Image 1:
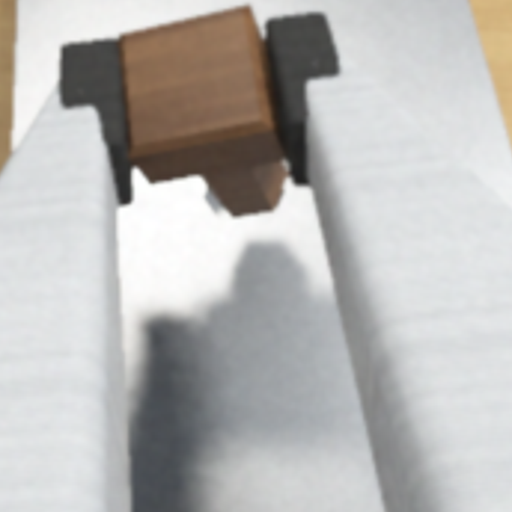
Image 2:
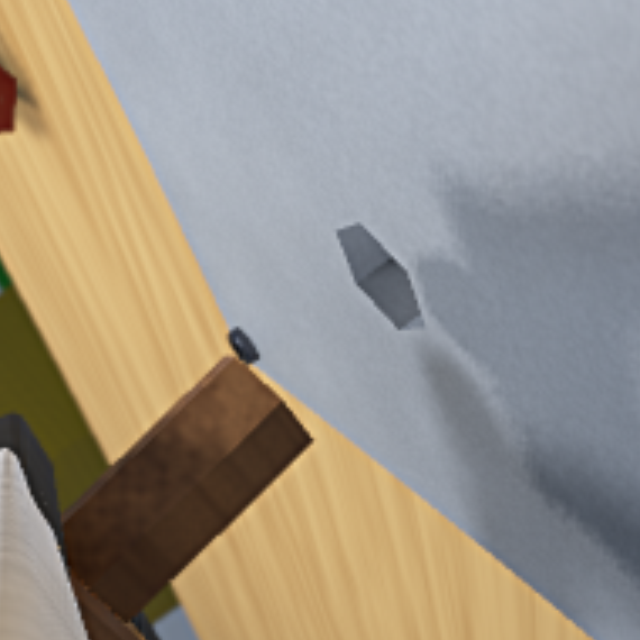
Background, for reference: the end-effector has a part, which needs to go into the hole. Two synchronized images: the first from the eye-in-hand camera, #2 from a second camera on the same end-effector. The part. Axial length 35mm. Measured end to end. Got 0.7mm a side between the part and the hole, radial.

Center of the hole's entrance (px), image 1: (243, 194)
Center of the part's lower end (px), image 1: (247, 181)
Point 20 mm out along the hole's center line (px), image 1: (240, 142)
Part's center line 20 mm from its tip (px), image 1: (216, 125)
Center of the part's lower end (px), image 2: (268, 397)
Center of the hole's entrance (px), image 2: (380, 278)
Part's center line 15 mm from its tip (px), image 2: (152, 511)
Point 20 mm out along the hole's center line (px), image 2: (220, 393)
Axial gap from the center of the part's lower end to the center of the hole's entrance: 17.4 mm
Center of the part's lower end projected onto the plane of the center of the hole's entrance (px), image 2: (410, 293)
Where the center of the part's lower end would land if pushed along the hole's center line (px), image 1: (249, 224)

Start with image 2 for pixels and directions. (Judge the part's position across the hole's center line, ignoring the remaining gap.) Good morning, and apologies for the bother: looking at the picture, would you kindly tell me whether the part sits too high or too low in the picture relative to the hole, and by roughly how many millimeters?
Too low, by 2.9 mm

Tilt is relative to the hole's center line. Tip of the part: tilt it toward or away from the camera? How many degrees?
Away, 6.2°

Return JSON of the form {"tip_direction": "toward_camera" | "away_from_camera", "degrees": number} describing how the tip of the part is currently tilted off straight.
{"tip_direction": "toward_camera", "degrees": 6.2}

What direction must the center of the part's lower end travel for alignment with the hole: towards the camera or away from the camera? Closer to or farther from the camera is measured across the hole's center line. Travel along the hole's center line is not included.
Away

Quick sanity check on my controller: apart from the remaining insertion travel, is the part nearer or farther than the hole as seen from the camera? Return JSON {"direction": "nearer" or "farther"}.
{"direction": "nearer"}

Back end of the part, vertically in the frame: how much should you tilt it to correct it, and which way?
8.8°, up

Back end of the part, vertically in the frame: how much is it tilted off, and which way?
8.8°, down

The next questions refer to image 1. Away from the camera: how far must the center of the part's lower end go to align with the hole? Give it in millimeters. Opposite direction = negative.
+5.1

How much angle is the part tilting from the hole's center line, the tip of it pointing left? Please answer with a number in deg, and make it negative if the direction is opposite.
-10.6

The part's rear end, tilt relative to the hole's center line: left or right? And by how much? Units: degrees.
10.6° left

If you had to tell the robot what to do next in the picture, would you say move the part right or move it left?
I'd say move it left.

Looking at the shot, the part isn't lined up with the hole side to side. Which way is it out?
Right
